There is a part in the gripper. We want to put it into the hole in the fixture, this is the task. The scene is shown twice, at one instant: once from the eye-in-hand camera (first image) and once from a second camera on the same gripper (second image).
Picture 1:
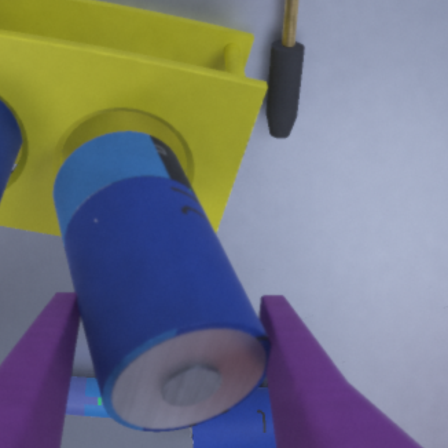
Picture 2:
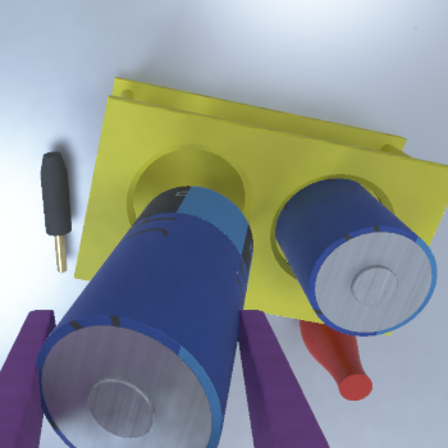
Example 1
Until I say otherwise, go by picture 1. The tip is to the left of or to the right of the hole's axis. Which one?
Left
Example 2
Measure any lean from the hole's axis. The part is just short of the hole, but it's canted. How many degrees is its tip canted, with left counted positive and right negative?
+17°
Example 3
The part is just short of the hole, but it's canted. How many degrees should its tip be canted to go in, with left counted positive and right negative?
-17°
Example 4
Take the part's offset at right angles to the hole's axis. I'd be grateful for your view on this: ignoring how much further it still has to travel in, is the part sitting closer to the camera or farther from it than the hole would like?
closer
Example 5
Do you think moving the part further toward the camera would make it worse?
Yes
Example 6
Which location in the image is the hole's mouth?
[122, 170]
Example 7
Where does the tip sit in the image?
[118, 187]
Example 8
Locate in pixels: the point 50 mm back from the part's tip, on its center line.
[173, 338]
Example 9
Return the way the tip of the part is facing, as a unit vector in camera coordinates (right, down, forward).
[-0.30, -0.66, 0.69]
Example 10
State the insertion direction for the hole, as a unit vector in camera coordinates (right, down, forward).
[-0.02, -0.66, 0.75]
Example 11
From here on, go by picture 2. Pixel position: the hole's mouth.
[189, 204]
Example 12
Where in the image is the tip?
[194, 240]
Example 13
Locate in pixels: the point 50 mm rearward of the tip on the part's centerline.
[141, 359]
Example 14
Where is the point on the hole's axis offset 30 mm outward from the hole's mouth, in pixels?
[200, 255]
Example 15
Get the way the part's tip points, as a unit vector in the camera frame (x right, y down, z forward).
[0.29, -0.27, 0.92]
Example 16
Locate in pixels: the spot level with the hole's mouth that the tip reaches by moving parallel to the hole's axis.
[189, 218]
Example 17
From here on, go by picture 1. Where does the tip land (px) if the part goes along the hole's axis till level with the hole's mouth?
[122, 156]
